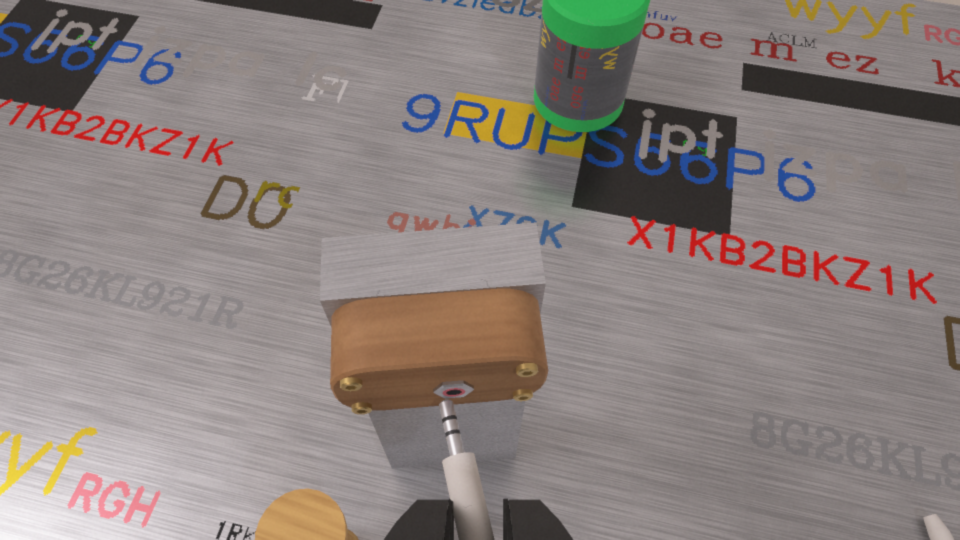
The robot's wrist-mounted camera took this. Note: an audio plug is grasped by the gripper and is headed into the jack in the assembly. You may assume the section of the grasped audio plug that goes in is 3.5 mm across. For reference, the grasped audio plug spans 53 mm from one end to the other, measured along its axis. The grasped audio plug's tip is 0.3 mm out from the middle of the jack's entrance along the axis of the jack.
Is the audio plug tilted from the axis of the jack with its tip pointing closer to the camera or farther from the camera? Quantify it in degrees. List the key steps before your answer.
Tip at (445,401)
30 mm back along its center line: (474,529)
If it were straight, that would be at (454,532)
The difference has a component of 0.1 px closer to the camera
At about 0.8 px/mm, that's 0.1 / 0.8 = 0.1 mm
Its back end leans asin(0.1 / 30) = 0° that way
Answer: 0°
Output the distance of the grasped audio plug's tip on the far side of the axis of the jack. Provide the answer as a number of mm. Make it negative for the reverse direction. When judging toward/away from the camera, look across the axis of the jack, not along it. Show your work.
Tip at (445,401), jack at (453,392)
Gap along the axis ≈ 0.3 mm
Pushed straight in, it lands at (445,400)
Its miss has a component of 7.1 px farther from the camera
Scale that way ≈ 1.45 px/mm
Offset = 7.1 / 1.45 = 4.9 mm
Answer: 4.9
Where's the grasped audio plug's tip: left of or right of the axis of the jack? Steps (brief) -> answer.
Tip at (445,401), jack at (453,392)
Gap along the axis ≈ 0.3 mm
Pushed straight in, it lands at (445,400)
Its miss has a component of 9.0 px left
Scale that way ≈ 4.22 px/mm
Offset = 9.0 / 4.22 = 2.1 mm
Answer: Left
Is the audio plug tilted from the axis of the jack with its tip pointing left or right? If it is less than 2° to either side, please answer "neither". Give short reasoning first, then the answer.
Tip at (445,401)
30 mm back along its center line: (474,529)
If it were straight, that would be at (454,532)
The difference has a component of 20.6 px right
At about 4.58 px/mm, that's 20.6 / 4.58 = 4.5 mm
Its back end leans asin(4.5 / 30) = 9° that way, so its tip points left
Answer: Left
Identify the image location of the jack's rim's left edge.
(445,392)
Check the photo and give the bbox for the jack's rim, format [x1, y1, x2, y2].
[446, 389, 461, 395]
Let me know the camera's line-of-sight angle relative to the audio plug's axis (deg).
71
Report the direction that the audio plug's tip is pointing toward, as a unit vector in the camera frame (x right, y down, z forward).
[-0.23, -0.84, 0.49]
